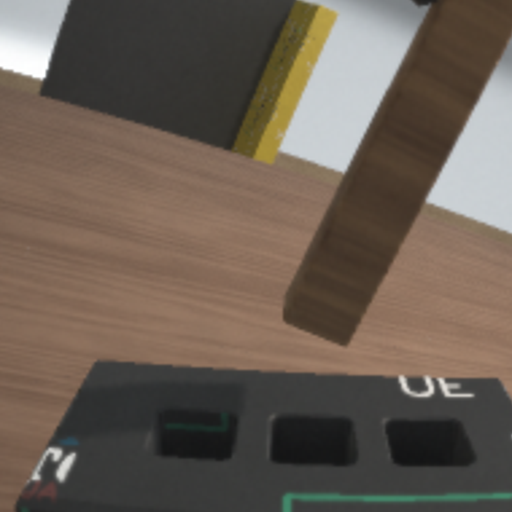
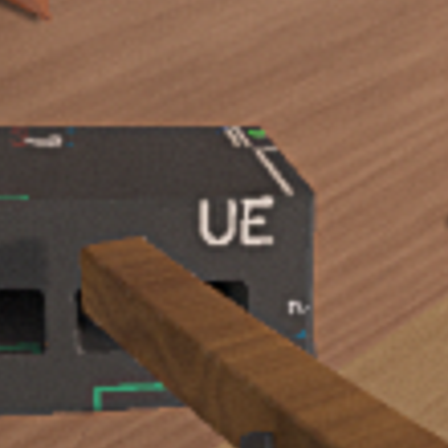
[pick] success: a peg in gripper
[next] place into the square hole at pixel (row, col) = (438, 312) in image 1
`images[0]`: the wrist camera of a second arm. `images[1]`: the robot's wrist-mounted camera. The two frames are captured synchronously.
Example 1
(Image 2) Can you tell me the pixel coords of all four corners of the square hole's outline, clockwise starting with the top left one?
[73, 288], [145, 285], [148, 350], [78, 353]

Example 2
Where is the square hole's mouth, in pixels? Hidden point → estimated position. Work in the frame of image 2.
[111, 320]

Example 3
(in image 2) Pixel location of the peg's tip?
[113, 274]

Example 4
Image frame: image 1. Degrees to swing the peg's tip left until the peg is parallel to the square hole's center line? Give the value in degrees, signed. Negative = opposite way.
-21

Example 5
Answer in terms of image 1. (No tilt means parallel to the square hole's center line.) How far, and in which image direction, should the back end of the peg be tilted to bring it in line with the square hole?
21° to the left

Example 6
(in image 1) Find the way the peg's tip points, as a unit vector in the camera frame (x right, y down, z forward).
[-0.44, 0.85, 0.29]

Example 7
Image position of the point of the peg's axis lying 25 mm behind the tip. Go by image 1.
[382, 189]

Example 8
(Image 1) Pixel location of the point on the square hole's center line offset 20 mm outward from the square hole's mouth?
[320, 324]

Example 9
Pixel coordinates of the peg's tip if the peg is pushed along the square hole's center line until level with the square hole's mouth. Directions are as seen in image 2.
[108, 244]

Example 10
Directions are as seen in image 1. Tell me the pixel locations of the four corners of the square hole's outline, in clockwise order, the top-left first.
[271, 413], [350, 416], [357, 464], [268, 461]

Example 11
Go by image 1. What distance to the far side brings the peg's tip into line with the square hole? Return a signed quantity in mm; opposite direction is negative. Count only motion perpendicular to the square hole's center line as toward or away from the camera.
-15

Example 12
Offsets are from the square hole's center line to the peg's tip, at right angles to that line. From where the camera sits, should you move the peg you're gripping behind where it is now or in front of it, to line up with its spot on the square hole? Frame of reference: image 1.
In front

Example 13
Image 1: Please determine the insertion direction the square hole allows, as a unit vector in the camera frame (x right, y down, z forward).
[-0.09, 0.93, 0.35]

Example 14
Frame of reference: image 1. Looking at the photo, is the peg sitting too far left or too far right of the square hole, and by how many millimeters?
Too far left, 1 mm

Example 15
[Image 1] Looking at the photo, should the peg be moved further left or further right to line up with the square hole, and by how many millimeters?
Further right, 1 mm

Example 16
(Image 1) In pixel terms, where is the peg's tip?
[315, 320]

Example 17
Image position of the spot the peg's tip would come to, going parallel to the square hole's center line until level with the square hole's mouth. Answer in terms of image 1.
[309, 390]

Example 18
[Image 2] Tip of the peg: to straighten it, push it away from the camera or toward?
Away

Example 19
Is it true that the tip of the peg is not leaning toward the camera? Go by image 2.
No
